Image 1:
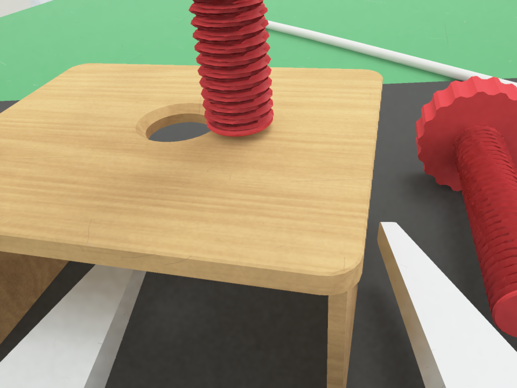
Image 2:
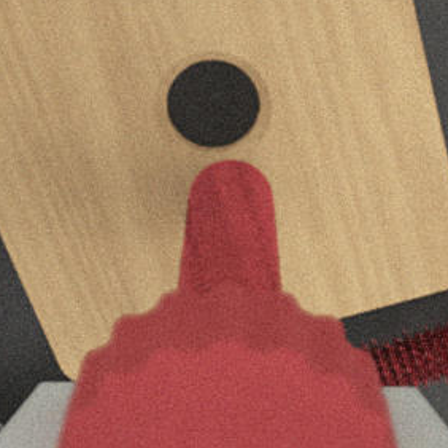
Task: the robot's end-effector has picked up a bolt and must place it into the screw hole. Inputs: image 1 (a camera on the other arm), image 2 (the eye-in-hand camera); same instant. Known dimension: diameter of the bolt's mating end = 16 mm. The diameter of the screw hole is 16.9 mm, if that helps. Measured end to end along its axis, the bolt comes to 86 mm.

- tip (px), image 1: [240, 121]
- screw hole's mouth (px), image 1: [178, 121]
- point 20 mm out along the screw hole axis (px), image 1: [163, 38]
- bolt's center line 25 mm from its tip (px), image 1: [228, 9]
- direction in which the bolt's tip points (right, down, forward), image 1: [0.07, 0.82, 0.57]
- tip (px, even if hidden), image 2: [230, 198]
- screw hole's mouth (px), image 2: [212, 110]
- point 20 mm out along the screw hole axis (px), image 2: [210, 147]
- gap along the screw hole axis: 0.2 cm
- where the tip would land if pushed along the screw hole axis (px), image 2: [230, 195]
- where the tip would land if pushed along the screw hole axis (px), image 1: [240, 127]
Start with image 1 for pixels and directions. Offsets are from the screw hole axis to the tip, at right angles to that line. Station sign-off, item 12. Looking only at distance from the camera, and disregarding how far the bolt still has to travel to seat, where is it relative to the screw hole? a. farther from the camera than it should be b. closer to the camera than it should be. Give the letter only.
b
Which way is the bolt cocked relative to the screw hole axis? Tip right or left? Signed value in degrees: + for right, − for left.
0.0
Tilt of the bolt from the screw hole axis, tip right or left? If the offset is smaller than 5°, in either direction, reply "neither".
neither
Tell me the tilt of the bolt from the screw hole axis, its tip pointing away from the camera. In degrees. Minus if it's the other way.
0.0
